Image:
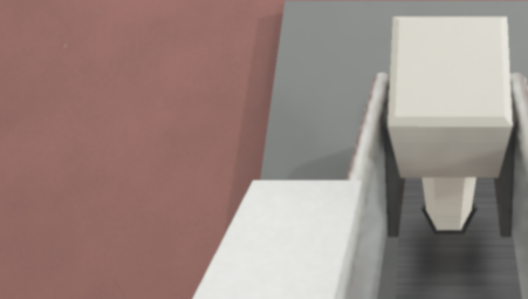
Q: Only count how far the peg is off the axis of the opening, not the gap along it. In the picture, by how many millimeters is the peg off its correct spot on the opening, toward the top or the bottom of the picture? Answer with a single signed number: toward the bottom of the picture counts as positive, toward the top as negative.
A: +0.7 mm
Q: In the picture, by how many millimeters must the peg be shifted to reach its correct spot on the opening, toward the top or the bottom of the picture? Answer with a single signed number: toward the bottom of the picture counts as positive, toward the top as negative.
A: -0.7 mm
